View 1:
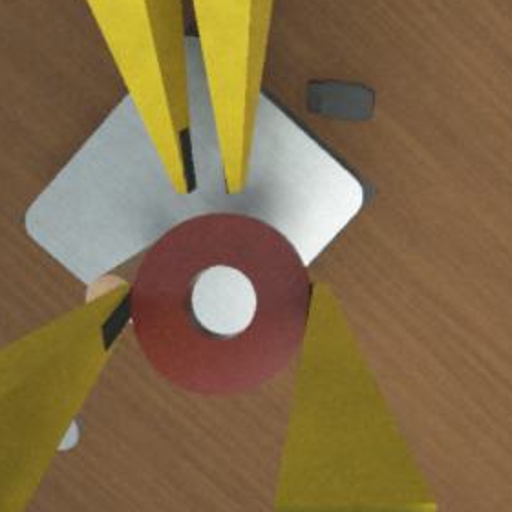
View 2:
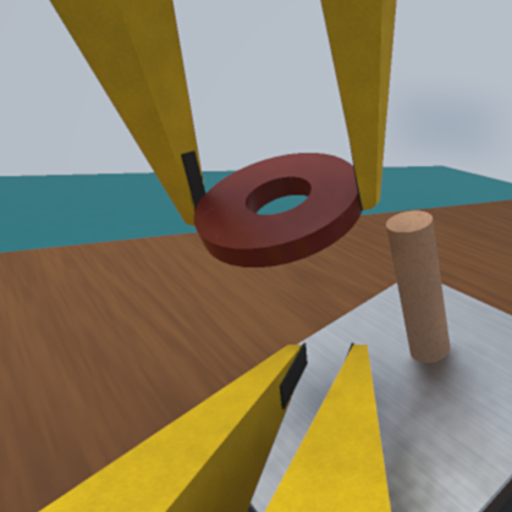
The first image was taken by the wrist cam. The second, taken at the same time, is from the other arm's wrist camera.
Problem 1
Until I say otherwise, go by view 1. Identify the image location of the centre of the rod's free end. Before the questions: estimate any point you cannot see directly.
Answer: (109, 298)
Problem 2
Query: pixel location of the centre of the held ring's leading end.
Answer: (226, 298)
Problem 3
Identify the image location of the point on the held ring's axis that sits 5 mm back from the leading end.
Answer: (222, 301)
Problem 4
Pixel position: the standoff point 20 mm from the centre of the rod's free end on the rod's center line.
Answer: (78, 322)
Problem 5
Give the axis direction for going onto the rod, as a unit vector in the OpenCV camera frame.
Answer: [0.01, -0.09, 1.00]
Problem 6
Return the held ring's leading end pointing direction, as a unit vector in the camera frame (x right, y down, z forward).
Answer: [0.02, 0.10, 0.99]
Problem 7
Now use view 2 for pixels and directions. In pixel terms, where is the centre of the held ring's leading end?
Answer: (285, 213)
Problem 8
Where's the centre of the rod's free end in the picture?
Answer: (409, 221)
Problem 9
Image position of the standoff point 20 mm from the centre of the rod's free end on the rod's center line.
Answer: (400, 167)
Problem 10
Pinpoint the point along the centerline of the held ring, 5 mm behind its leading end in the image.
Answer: (281, 201)
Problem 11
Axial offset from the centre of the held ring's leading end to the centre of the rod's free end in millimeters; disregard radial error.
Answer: 8.5 mm
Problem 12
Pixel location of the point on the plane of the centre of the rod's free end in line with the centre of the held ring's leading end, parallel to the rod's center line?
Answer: (292, 235)
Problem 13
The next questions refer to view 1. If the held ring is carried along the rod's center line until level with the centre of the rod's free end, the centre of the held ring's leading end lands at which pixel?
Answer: (232, 289)
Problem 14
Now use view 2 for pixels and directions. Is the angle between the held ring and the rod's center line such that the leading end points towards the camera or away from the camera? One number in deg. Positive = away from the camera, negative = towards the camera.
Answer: 11
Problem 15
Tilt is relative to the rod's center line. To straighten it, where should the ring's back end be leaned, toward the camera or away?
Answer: It should be leaned away from the camera.
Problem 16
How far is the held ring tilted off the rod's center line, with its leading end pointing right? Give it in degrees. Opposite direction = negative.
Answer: 2
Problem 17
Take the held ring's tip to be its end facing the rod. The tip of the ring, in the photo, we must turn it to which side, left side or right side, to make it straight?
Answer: left
